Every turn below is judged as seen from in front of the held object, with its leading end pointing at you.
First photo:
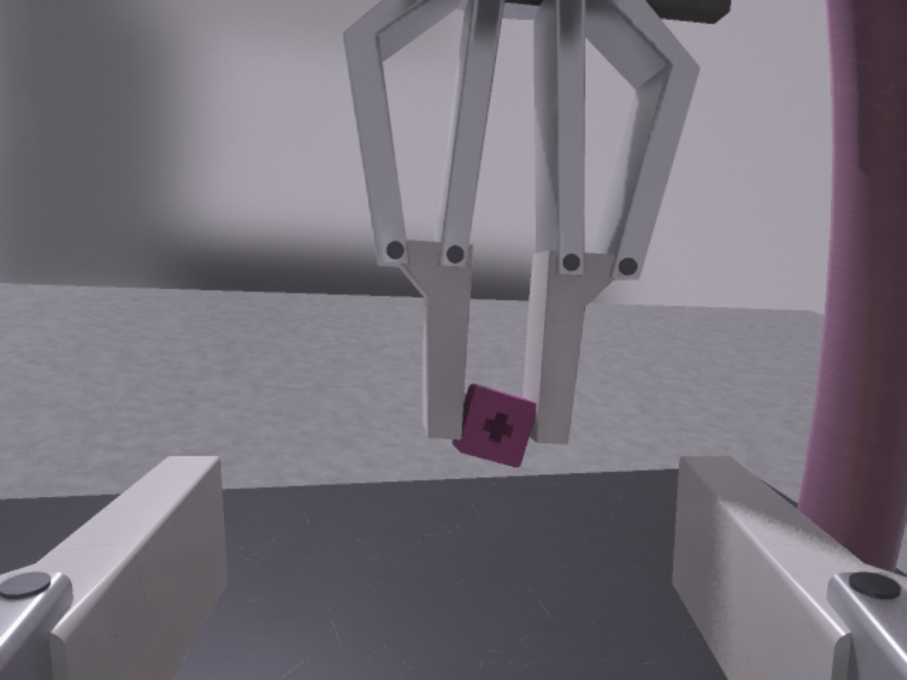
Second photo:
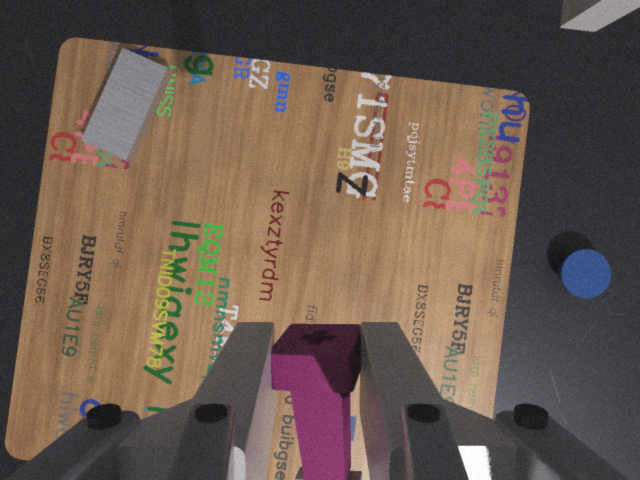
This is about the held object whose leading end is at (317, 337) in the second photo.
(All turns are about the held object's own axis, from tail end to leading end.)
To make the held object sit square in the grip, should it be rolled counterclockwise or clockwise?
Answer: Counterclockwise

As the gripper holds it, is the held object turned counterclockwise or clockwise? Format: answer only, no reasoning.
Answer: Clockwise
